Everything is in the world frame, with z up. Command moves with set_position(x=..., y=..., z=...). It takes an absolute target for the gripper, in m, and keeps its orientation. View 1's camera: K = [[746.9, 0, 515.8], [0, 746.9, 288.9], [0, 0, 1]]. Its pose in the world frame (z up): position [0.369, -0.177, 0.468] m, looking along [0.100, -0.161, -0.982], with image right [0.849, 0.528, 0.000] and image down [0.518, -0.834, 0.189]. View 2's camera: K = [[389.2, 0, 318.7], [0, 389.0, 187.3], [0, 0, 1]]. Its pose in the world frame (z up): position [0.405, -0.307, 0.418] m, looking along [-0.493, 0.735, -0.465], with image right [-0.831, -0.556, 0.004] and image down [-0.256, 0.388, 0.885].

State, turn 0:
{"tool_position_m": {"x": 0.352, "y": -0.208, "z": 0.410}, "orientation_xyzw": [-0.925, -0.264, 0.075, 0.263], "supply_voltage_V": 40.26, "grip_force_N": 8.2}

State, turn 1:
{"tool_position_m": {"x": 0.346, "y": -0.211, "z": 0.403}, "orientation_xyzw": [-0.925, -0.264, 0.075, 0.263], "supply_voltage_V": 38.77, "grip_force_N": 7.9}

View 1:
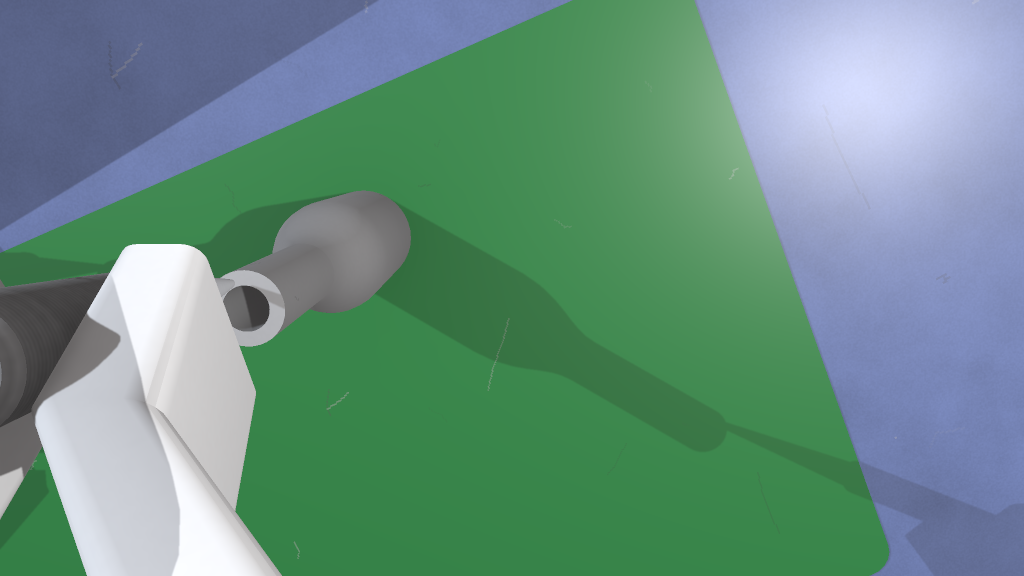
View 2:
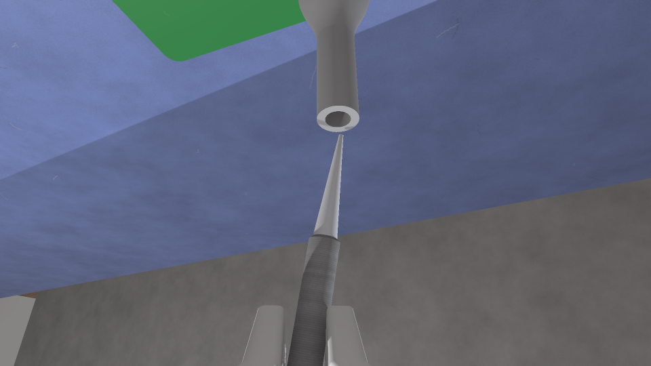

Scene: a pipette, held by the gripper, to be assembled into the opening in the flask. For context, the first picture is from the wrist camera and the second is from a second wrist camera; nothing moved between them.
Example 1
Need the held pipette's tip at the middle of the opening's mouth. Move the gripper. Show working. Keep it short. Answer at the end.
Now at {"x": 0.346, "y": -0.211, "z": 0.403}
Move by {"x": 0.004, "y": -0.004, "z": -0.003}
x: 0.346 + 0.004 = 0.350
y: -0.211 - 0.004 = -0.215
z: 0.403 - 0.003 = 0.400
Answer: set_position(x=0.350, y=-0.215, z=0.400)
